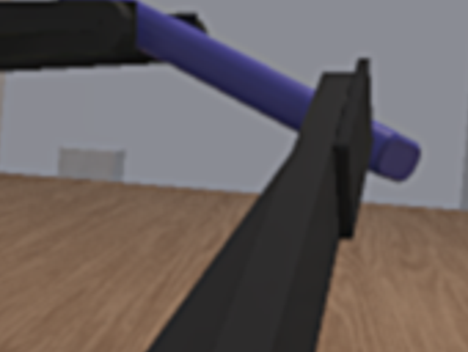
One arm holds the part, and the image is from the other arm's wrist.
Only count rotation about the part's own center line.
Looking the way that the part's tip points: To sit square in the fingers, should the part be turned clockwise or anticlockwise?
Clockwise
